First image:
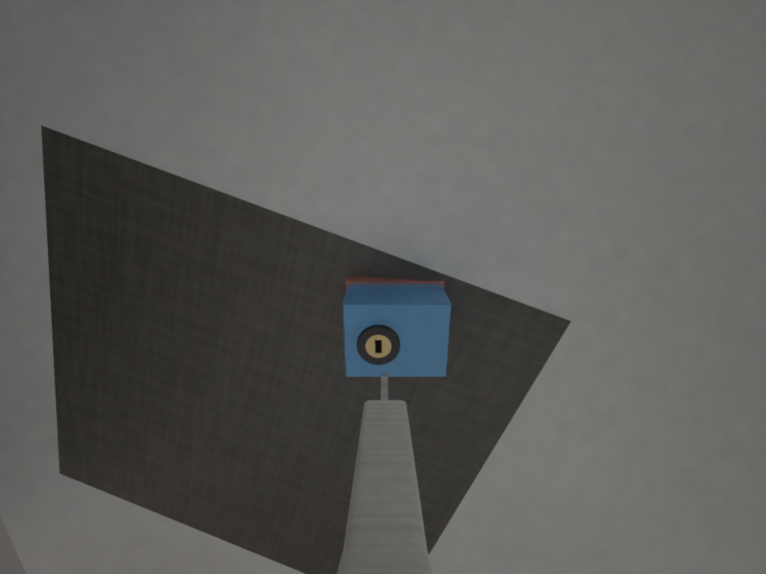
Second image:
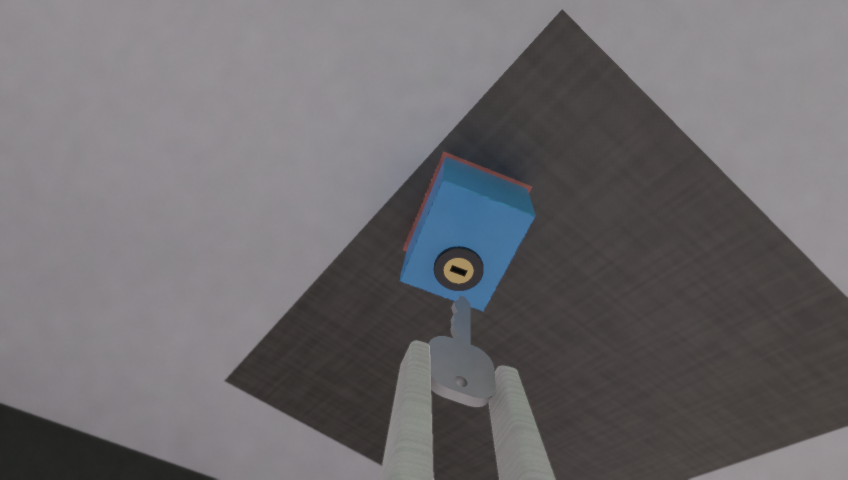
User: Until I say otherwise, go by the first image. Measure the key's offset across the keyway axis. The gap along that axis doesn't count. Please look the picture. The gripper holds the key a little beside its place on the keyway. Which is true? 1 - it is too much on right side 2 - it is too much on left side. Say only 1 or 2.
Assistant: 1

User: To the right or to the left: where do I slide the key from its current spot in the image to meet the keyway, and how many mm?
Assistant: To the left, 3 mm
